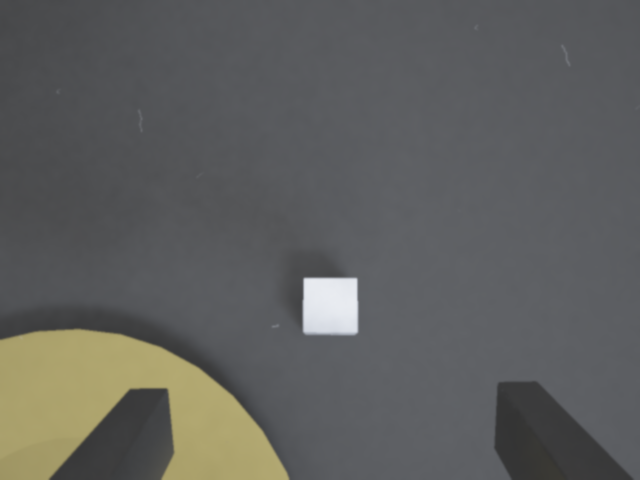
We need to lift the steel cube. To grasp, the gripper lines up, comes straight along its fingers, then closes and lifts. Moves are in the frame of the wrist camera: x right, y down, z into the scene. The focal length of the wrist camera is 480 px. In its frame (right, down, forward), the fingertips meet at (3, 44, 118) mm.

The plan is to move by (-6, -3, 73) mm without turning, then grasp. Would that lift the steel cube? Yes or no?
No
